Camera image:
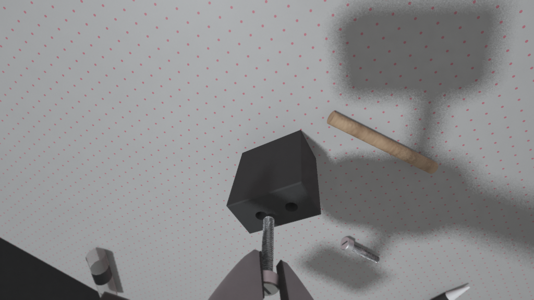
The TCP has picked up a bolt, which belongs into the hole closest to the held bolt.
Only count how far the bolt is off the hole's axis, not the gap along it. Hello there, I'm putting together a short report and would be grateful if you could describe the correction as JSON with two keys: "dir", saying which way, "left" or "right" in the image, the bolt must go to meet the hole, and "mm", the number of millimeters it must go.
{"dir": "left", "mm": 4.2}

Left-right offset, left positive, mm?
-4.2 mm

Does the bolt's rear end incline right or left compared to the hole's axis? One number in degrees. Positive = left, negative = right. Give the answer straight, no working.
-3
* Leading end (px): [268, 219]
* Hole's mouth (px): [261, 215]
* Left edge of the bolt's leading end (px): [263, 219]
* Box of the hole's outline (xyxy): [255, 211, 267, 220]
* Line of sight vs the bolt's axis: 50°
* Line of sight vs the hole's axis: 50°
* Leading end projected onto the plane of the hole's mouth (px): [269, 215]
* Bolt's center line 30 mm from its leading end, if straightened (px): [262, 272]
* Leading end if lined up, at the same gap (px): [261, 219]
